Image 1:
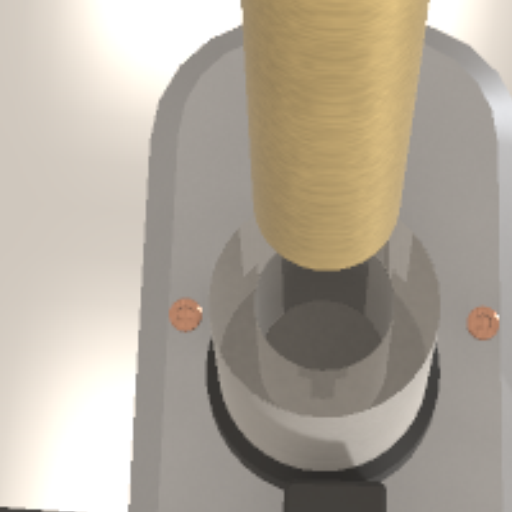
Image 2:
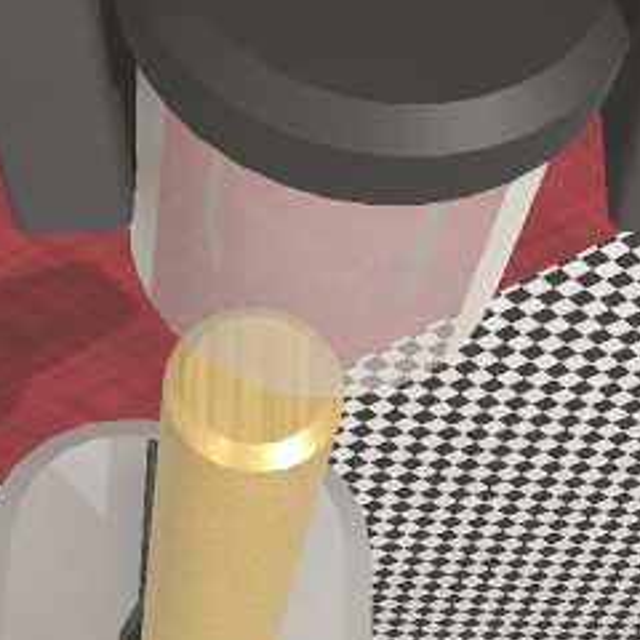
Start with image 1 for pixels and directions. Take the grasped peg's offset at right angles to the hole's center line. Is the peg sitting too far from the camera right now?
Yes
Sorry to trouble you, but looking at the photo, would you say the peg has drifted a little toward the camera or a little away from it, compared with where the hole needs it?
away
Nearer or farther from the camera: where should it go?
nearer
